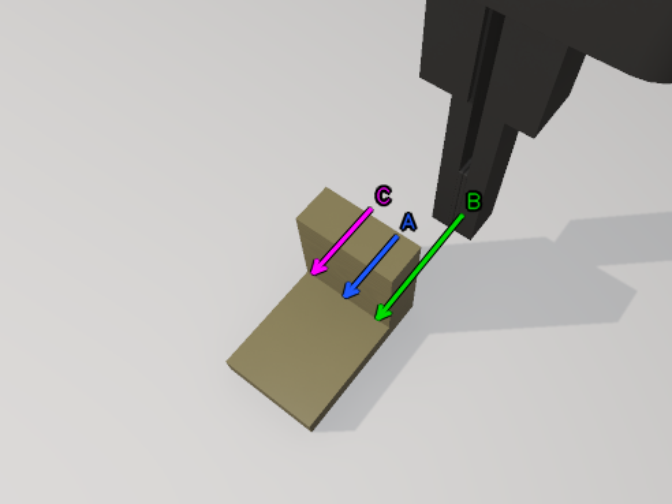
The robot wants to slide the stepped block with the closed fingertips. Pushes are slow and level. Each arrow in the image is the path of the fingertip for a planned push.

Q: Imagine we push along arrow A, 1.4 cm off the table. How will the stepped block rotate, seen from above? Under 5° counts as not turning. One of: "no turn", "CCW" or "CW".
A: no turn
